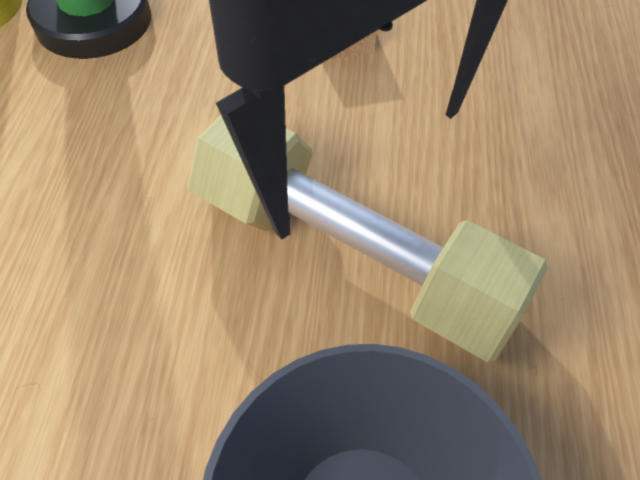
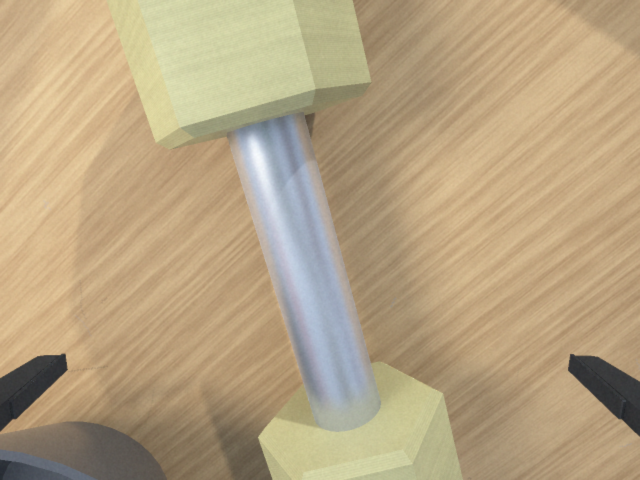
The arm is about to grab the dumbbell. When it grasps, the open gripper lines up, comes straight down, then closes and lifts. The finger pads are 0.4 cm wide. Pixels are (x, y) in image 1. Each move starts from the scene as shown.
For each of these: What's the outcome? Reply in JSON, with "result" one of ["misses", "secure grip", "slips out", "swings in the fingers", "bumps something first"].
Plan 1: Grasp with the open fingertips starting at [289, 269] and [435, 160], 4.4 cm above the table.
{"result": "misses"}
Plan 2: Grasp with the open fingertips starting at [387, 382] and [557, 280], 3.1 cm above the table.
{"result": "bumps something first"}
